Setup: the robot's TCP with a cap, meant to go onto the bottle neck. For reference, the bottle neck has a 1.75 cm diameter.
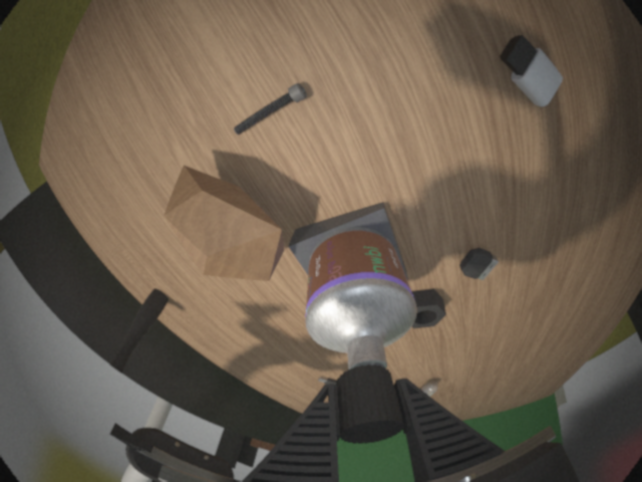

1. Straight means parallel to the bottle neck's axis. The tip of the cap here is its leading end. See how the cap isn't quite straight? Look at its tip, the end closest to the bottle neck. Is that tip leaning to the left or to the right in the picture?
Left

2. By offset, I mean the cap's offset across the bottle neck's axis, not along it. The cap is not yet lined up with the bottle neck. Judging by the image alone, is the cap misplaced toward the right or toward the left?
Toward the left

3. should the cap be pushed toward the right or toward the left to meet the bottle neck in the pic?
toward the right

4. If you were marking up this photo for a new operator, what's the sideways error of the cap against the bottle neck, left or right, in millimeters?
Left, 2.4 mm

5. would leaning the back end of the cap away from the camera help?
yes

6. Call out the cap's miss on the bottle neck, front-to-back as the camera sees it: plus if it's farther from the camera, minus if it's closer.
-4.1 mm

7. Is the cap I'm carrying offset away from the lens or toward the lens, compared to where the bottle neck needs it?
It's offset toward the lens.

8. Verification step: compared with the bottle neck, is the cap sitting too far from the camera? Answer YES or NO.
NO
